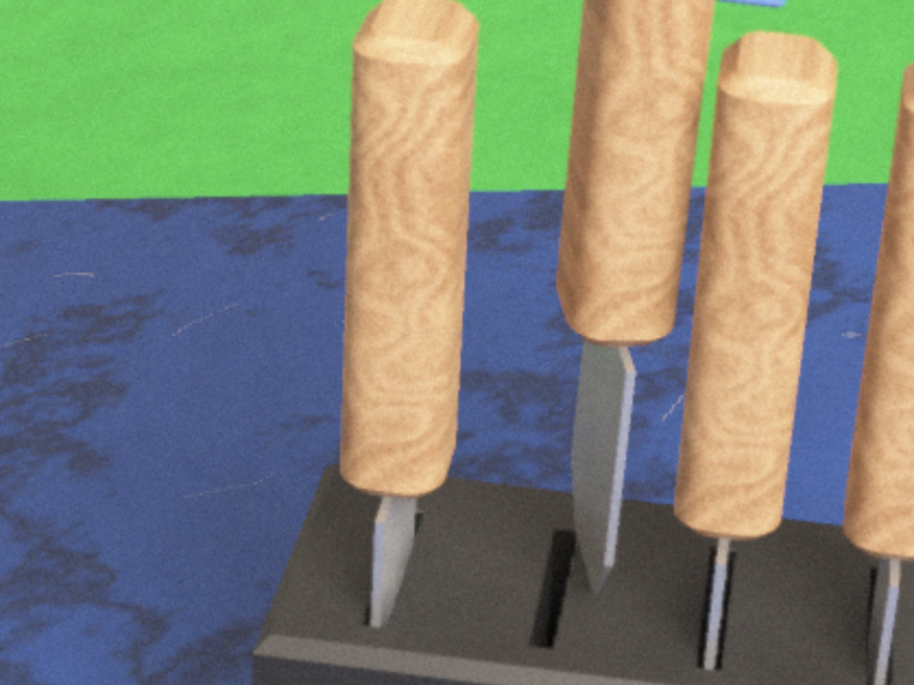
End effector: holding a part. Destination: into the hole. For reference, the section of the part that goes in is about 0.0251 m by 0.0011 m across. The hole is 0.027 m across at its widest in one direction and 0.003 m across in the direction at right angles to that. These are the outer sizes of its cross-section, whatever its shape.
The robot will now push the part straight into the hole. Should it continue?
No. Twist the part 16° clockwise, as seen from its back end. Shift the part 3.7 mm left and 6.0 mm to the near side. Then guide it straight in.
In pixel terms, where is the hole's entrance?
(554, 585)
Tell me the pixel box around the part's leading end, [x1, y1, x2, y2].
[574, 527, 597, 593]
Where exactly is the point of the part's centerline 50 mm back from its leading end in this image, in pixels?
(623, 216)
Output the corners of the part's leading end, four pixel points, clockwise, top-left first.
(574, 527), (578, 527), (597, 593), (593, 593)
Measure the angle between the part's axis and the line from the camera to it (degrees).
55°
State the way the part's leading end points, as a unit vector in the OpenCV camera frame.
[-0.08, 0.86, 0.51]
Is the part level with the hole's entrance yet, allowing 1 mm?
Yes
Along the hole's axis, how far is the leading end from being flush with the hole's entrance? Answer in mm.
0.4 mm
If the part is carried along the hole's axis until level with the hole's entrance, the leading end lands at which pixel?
(585, 562)
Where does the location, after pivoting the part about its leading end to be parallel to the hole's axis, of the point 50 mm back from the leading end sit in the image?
(615, 209)
